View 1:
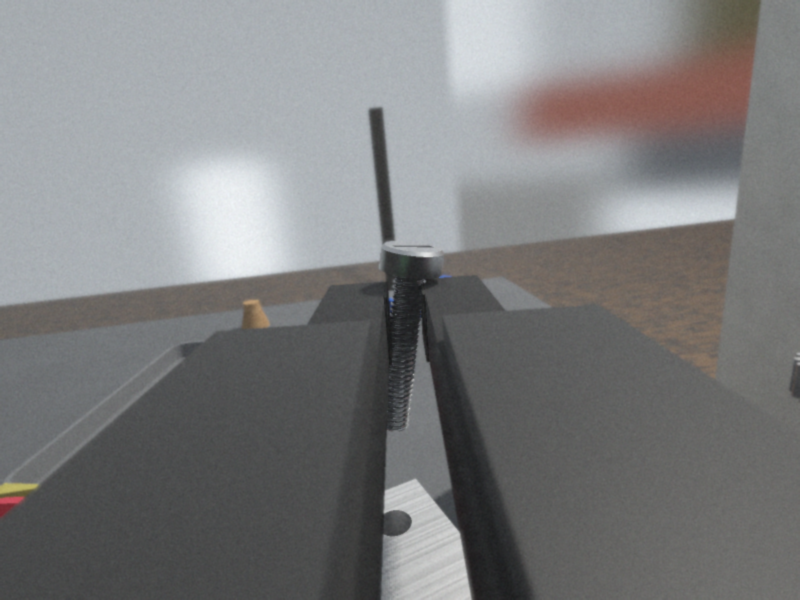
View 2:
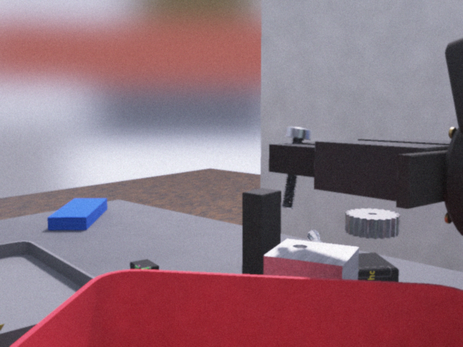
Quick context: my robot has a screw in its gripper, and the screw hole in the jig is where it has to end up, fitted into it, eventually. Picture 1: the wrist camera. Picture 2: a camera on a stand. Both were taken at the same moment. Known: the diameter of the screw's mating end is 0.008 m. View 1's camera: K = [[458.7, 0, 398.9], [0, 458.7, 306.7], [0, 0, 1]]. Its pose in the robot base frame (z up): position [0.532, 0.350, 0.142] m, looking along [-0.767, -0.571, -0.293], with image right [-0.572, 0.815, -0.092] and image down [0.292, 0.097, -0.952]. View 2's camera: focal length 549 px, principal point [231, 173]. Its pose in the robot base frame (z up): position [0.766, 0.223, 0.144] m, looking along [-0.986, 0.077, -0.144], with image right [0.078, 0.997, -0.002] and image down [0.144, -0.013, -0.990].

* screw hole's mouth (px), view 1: [394, 522]
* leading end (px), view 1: [393, 424]
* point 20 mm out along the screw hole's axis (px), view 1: [386, 455]
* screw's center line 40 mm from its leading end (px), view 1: [409, 279]
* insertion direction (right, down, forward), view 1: [0.09, 0.95, 0.29]
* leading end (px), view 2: [287, 207]
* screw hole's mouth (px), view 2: [300, 246]
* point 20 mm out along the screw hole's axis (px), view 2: [300, 212]
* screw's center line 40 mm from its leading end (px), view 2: [297, 141]
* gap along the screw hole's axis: 0.0208 m
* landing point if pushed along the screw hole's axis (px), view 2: [286, 241]
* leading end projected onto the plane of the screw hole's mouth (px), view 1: [400, 488]

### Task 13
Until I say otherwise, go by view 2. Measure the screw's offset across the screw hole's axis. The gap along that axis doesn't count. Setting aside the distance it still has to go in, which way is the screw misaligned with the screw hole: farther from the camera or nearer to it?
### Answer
Farther

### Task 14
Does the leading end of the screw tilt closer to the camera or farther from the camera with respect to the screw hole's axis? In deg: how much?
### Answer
closer, 8 degrees

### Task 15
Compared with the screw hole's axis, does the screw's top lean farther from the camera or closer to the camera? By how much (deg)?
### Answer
farther, 8 degrees

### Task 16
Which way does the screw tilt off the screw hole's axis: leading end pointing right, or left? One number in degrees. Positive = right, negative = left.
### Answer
-8

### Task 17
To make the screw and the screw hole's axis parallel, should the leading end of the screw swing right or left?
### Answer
right

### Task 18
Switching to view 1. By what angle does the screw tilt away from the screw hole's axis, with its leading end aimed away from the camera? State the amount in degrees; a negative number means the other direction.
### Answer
1

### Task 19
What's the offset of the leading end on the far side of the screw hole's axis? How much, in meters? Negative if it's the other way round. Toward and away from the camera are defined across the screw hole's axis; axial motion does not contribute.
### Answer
0.0124

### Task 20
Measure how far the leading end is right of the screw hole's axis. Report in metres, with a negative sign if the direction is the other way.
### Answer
0.0027

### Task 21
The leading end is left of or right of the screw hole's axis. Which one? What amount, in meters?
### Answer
right, 0.0027 m
